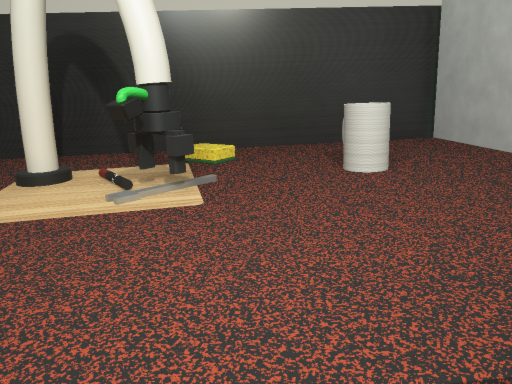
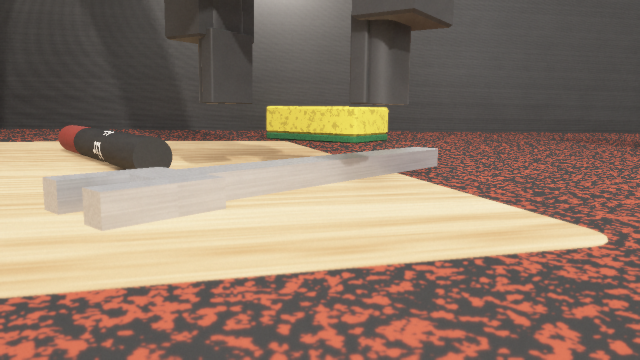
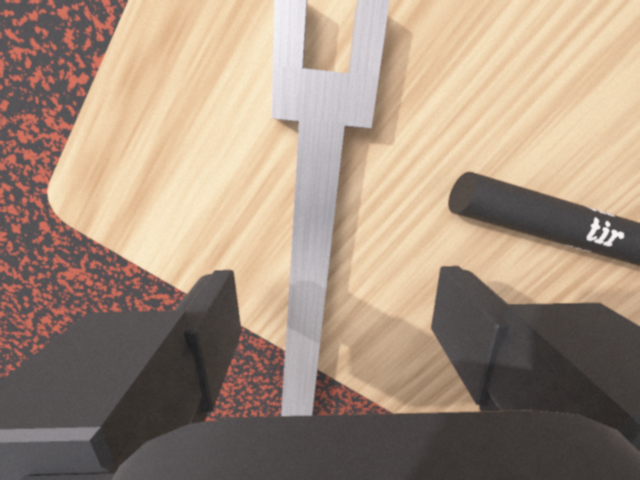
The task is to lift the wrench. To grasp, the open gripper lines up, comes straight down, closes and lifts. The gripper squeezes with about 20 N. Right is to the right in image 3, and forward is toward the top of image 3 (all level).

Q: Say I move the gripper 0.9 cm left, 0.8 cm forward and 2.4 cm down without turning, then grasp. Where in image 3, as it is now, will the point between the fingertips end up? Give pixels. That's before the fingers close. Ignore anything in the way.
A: (311, 250)

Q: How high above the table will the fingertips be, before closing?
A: 0.6 cm

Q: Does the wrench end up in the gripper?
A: Yes
